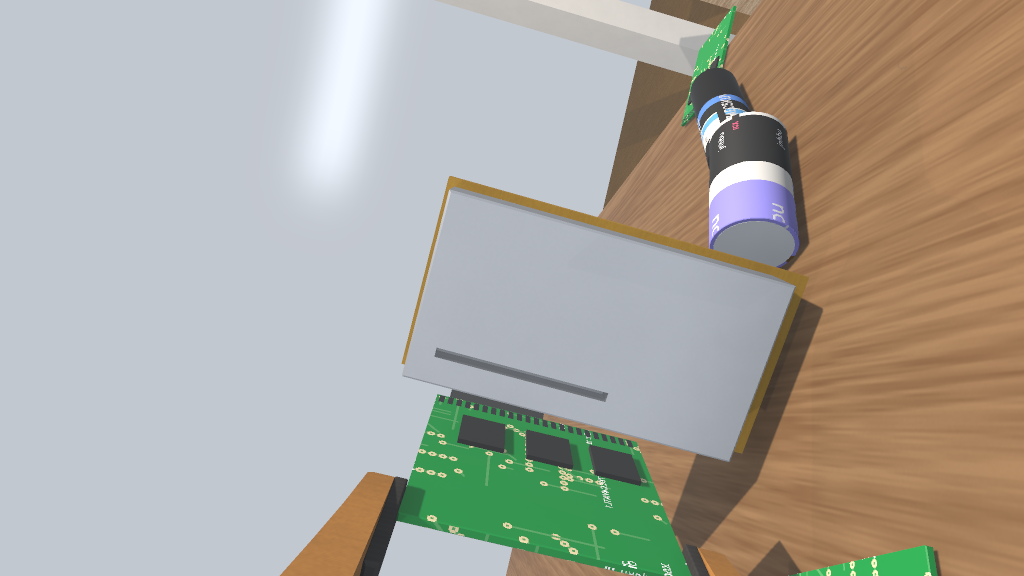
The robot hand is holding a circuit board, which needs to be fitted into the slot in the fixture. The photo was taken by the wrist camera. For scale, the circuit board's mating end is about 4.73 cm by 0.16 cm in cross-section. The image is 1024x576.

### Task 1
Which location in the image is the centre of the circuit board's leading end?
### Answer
(536, 420)
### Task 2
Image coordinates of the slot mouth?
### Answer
(521, 375)
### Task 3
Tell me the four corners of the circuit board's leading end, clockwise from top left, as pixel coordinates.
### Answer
(439, 394), (634, 441), (632, 447), (437, 400)
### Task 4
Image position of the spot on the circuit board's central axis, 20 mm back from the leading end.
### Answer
(539, 462)
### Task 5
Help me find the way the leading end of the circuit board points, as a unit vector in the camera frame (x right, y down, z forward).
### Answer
[0.01, -0.21, 0.98]
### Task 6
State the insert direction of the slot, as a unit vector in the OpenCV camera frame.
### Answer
[0.00, -0.20, 0.98]
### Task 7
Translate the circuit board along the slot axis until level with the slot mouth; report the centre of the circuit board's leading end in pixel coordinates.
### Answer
(533, 380)
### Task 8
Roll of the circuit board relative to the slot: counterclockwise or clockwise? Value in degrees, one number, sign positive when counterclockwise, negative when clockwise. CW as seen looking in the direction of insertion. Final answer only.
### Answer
1
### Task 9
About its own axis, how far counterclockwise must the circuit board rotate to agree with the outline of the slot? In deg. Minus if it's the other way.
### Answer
-1
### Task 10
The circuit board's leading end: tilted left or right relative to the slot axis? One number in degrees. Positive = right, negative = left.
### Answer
0
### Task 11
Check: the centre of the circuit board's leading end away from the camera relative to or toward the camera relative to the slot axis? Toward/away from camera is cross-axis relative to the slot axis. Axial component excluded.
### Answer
away
